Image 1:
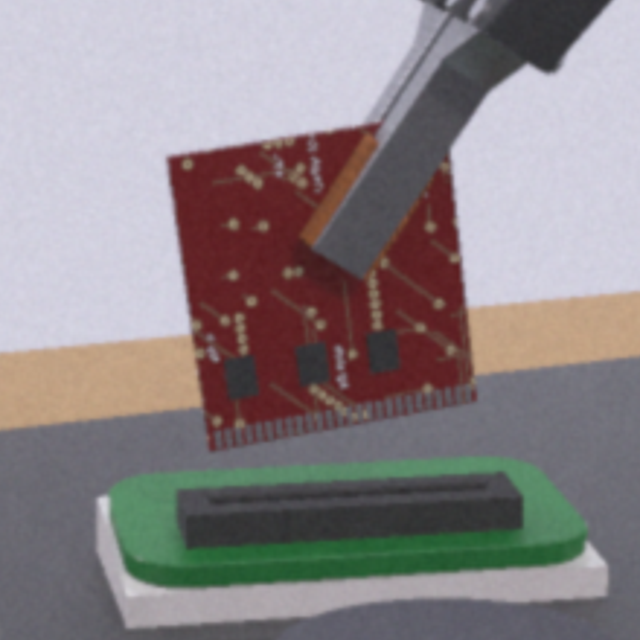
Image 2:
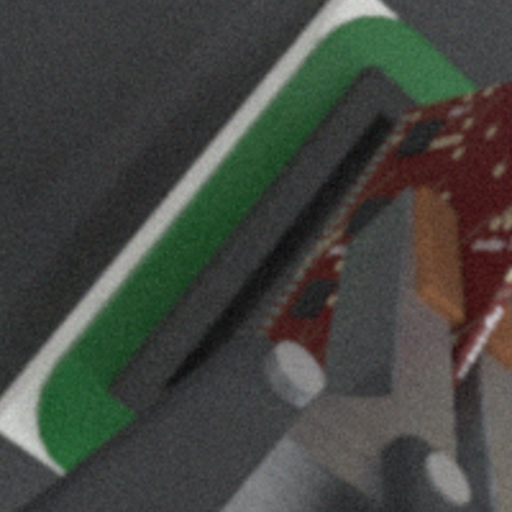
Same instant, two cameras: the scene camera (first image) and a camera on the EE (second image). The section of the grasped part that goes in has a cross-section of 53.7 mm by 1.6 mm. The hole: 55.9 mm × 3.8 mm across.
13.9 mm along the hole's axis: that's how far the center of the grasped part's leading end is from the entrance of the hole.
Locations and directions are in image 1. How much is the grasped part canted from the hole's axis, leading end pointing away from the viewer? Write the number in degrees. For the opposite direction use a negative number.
0
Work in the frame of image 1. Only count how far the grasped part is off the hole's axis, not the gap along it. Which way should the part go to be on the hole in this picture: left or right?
right
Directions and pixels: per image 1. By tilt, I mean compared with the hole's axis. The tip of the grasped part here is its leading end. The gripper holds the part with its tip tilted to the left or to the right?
The tip is tilted to the right.
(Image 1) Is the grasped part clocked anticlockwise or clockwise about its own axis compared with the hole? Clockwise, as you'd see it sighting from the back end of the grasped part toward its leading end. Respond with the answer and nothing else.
anticlockwise
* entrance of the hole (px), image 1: (350, 492)
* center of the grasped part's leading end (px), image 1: (344, 426)
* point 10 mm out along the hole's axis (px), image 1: (351, 444)
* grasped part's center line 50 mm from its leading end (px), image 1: (312, 174)
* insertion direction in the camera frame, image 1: [-0.02, 0.95, 0.31]
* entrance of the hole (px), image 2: (284, 252)
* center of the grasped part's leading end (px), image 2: (315, 251)
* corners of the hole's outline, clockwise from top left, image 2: (381, 111), (397, 126), (182, 402), (162, 388)
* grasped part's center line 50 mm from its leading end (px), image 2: (495, 244)
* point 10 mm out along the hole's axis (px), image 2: (302, 257)
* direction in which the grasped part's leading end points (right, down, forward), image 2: [-0.47, 0.07, 0.88]
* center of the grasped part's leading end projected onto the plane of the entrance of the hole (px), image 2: (289, 244)
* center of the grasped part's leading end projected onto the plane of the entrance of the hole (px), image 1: (343, 493)
